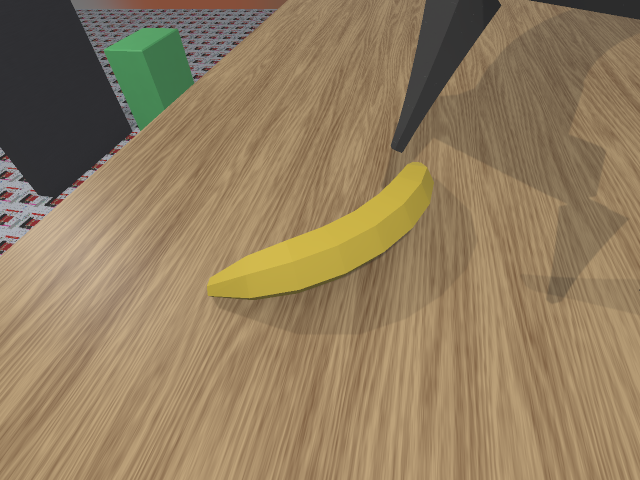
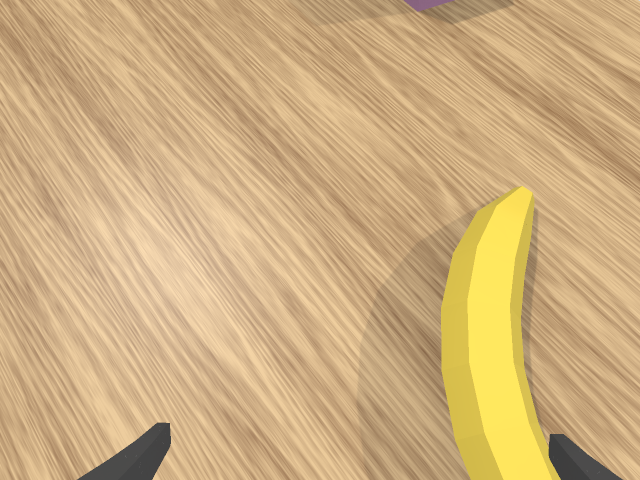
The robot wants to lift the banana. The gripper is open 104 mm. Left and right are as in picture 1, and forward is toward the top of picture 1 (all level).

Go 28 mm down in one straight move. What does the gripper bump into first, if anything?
The banana
